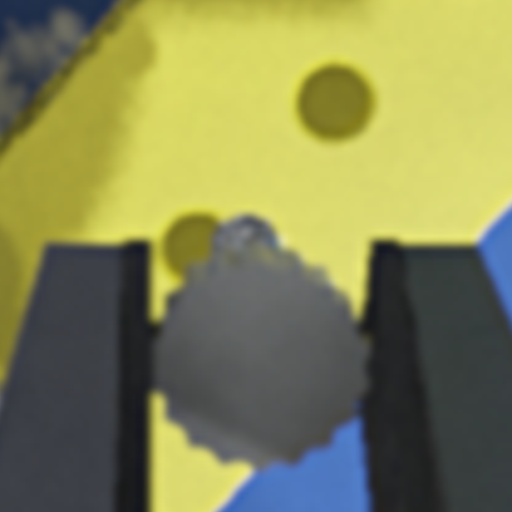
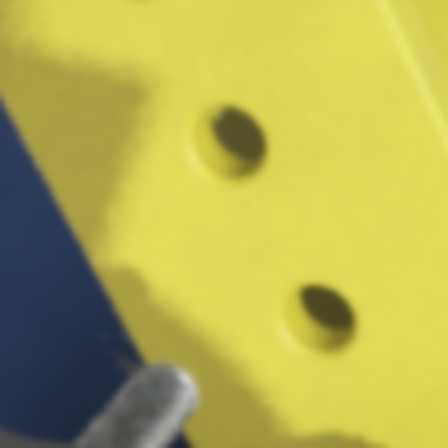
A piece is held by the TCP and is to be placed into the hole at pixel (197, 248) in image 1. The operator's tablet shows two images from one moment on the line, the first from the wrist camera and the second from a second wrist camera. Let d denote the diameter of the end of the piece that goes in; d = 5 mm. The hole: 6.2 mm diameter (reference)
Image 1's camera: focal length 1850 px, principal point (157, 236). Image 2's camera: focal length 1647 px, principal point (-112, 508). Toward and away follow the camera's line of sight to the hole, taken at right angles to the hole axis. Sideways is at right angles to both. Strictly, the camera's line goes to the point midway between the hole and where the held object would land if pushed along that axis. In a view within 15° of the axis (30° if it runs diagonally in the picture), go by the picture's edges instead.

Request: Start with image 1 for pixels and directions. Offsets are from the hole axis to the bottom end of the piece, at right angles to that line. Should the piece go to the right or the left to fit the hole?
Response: It should go to the left.
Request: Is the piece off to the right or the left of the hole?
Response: It's off to the right.
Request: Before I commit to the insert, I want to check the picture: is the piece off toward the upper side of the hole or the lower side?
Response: It's off toward the upper side in the picture.
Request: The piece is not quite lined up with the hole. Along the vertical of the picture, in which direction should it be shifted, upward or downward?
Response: Downward
